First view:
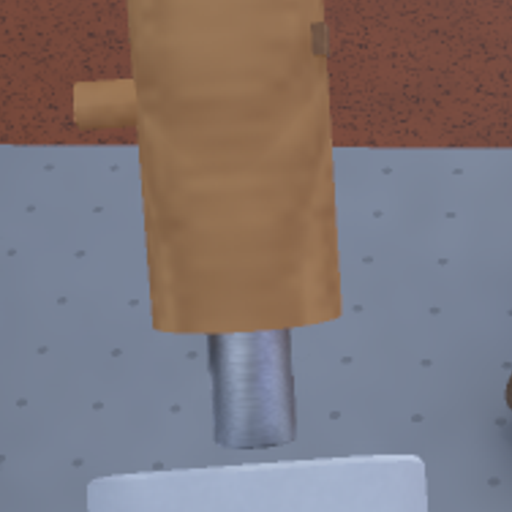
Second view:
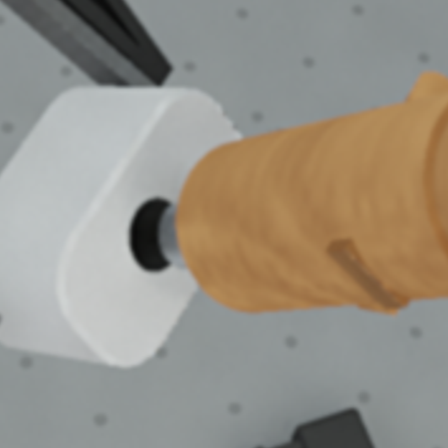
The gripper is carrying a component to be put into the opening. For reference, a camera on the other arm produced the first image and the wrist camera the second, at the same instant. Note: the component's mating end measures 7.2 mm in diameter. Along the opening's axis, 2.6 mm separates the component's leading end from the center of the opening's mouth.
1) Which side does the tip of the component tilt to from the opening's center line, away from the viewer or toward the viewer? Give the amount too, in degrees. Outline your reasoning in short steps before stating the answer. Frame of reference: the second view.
If it were straight, the component would be seen about 46° from end-on
It's seen about 33° from end-on
Its rear end leans 46 - 33 = 13° toward the viewer, so its tip points away from the viewer
Final answer: 13° away

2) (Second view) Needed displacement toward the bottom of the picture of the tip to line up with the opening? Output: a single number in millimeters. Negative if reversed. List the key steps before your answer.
Tip at [188, 235], opening at [156, 235]
Gap along the axis ≈ 2.6 mm
Pushed straight in, it lands at [169, 234]
Its miss has a component of 2.5 px toward the top of the picture
Scale that way ≈ 10.1 px/mm
Offset = 2.5 / 10.1 = 0.2 mm
Final answer: 0.2

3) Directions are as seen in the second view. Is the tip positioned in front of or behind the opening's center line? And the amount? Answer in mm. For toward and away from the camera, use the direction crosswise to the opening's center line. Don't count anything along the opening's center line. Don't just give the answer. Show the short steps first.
The second view: tip at [188, 235], opening at [156, 235]
The first view: tip at [255, 440], opening at [271, 469]
Let g be the gap along the axis, d the offset away from the second view's camera, and s the offset downward in the second view
s ≈ -0.3 mm
In the second view it looks 3.2 mm out along the axis: 0.7 g + 0.71 d = 3.2
In the first view it looks 2.5 mm out along the axis: 1.0 g - 0.06 d - 0.03 s = 2.5
Solving: g = 2.6 mm, d = 1.9 mm
Final answer: 1.9 mm behind

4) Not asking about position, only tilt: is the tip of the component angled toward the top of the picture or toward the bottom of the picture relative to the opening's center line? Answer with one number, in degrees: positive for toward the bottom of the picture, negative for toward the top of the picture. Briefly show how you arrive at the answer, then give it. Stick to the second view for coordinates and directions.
Tip at [188, 235]
30 mm back along its center line: [384, 205]
If it were straight, that would be at [437, 259]
The difference has a component of 47.5 px toward the top of the picture
At about 11.71 px/mm, that's 47.5 / 11.71 = 4.1 mm
Its rear end leans asin(4.1 / 30) = 8° that way, so its tip points toward the bottom of the picture
Final answer: 8

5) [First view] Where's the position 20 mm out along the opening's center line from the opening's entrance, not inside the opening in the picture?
[255, 239]

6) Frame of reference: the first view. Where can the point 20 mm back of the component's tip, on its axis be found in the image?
[239, 209]

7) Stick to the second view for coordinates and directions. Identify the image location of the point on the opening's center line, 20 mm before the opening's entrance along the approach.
[312, 250]

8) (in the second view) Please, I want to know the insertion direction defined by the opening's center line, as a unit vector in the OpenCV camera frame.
[-0.78, -0.09, 0.61]

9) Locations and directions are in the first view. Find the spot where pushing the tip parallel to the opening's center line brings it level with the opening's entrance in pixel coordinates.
[258, 471]
